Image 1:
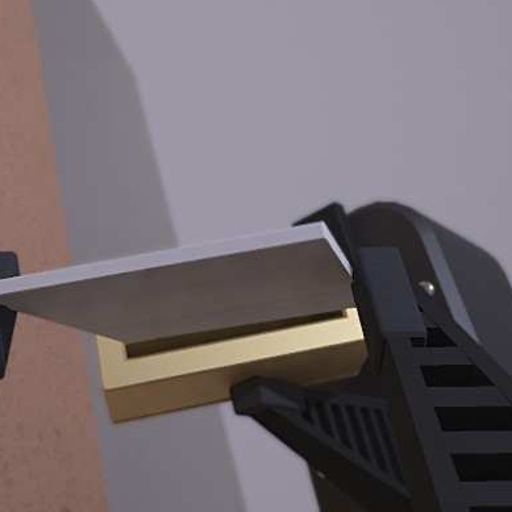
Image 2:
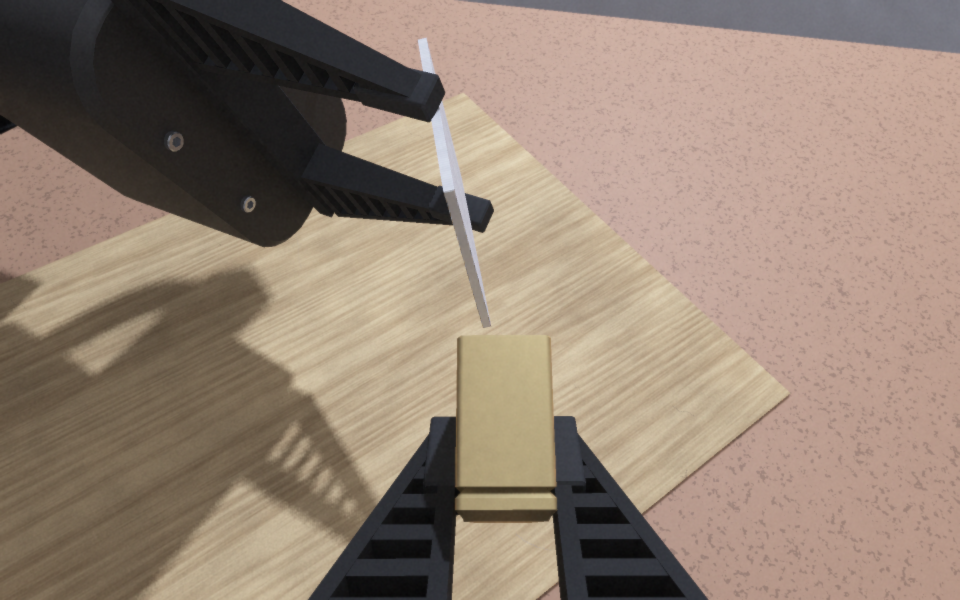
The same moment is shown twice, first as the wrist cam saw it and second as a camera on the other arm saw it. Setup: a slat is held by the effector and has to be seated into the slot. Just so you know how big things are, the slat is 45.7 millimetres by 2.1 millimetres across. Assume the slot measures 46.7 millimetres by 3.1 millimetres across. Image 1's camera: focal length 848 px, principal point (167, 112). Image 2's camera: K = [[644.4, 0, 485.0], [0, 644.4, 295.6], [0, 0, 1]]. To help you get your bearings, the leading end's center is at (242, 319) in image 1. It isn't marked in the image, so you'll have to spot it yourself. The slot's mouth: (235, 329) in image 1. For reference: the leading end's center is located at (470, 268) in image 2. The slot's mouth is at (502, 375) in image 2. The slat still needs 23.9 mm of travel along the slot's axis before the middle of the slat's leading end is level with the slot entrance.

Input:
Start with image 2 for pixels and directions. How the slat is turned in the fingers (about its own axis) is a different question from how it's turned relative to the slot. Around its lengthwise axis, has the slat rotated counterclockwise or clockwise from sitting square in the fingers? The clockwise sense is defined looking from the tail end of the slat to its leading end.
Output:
counterclockwise

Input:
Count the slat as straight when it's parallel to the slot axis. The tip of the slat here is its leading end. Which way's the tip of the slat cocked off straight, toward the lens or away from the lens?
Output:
Toward

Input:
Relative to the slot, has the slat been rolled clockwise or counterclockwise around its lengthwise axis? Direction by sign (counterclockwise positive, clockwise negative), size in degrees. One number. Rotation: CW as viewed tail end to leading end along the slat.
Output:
-7

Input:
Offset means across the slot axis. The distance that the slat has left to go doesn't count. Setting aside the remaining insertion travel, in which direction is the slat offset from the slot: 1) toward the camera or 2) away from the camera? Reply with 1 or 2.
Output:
2

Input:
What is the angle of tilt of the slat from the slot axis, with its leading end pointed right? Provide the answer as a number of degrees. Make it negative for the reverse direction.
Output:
9
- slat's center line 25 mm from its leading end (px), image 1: (206, 298)
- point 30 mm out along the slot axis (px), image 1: (243, 271)
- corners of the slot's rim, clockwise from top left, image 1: (124, 343), (340, 301), (344, 315), (126, 357)
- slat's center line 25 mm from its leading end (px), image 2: (456, 191)
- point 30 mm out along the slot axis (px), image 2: (500, 239)
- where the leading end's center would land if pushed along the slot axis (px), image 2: (469, 376)
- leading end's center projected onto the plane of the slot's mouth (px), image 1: (235, 361)

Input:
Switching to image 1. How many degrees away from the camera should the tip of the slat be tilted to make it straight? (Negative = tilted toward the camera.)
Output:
-16°

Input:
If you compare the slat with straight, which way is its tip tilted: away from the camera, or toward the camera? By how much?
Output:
Away from the camera, 16 degrees
